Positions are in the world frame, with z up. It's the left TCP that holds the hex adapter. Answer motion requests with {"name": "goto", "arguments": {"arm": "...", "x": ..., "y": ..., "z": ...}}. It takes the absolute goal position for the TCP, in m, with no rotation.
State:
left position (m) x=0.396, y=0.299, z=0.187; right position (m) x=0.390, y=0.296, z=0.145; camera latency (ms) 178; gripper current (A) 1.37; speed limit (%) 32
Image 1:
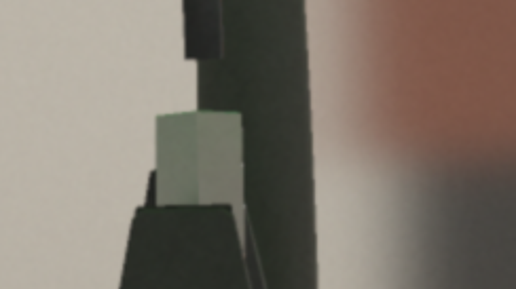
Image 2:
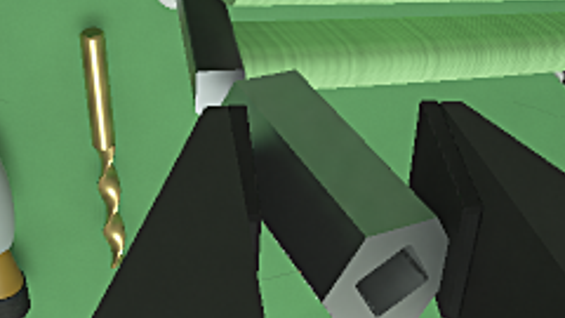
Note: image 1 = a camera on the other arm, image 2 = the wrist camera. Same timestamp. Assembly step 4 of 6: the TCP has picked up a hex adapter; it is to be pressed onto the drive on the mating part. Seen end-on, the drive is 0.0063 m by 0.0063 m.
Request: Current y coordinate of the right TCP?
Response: 0.296 m
